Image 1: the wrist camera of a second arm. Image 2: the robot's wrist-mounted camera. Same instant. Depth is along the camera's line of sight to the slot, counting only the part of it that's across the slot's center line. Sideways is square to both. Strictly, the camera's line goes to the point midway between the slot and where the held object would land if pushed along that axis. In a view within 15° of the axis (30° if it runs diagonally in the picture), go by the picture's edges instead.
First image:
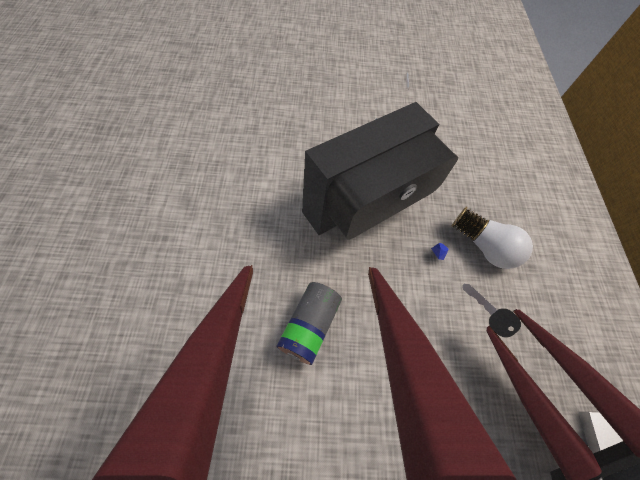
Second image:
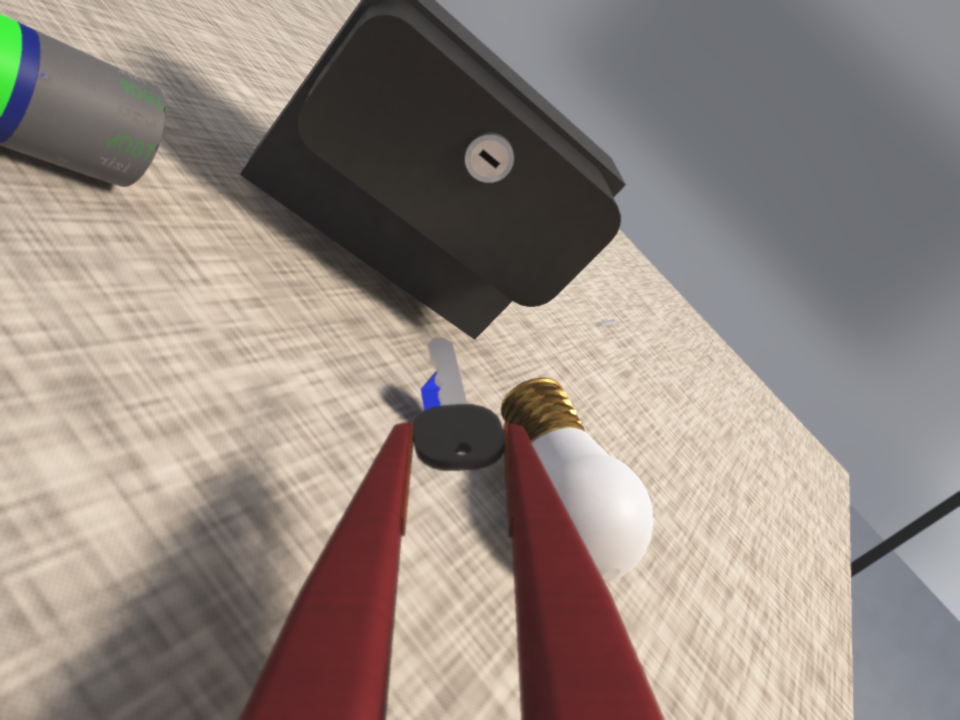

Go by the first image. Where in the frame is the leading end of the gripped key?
x=463, y=284
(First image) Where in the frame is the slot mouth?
x=409, y=193
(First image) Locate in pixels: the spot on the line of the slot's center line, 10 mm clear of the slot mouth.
x=416, y=201
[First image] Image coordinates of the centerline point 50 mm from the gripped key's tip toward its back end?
x=513, y=331
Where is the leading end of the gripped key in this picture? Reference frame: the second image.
x=437, y=340
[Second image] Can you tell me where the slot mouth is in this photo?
x=489, y=159
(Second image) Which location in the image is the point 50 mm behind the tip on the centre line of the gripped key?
x=463, y=460
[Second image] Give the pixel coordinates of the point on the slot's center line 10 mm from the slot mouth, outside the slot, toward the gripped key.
x=491, y=168
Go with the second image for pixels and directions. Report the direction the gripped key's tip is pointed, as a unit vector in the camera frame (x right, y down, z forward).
[-0.16, -0.55, 0.82]
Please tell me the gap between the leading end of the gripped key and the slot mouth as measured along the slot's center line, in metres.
0.0846 m
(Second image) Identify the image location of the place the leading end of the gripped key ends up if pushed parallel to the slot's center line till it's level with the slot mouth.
x=438, y=217
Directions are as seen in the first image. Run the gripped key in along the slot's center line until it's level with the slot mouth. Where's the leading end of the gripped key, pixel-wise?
x=399, y=210
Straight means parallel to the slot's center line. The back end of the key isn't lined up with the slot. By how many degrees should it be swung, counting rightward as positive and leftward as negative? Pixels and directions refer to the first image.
-7°
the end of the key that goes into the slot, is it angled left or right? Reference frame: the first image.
left
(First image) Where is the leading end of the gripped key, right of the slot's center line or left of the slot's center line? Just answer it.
left
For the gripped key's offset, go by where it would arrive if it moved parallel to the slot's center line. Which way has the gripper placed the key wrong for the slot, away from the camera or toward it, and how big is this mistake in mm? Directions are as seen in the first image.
Away from the camera, 23.2 mm.
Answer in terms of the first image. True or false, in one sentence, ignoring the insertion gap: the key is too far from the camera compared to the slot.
True, it is too far from the camera.
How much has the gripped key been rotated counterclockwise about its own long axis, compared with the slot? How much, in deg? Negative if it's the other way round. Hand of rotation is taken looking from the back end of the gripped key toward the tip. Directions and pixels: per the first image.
39
